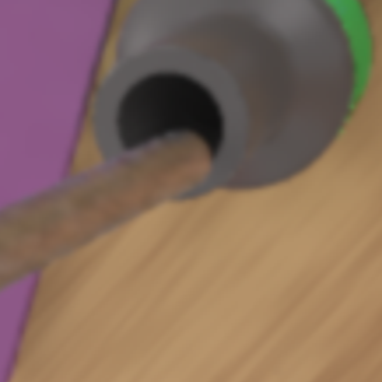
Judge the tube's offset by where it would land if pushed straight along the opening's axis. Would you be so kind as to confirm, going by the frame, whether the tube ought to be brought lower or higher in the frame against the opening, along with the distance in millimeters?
Higher, 3.6 mm
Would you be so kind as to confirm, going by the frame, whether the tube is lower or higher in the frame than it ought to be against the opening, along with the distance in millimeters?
Lower, 3.6 mm
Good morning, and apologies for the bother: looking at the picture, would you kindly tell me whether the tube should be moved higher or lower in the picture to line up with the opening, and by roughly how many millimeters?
Higher, by 3.6 mm
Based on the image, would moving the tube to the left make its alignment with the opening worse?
No
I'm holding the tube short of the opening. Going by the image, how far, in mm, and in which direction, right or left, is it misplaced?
2.7 mm, right
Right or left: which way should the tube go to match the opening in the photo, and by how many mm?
Left, 2.7 mm
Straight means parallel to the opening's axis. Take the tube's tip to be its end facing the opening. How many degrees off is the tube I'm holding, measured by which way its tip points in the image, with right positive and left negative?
14°
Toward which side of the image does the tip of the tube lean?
Right
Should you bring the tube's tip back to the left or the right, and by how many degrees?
The left, 14°
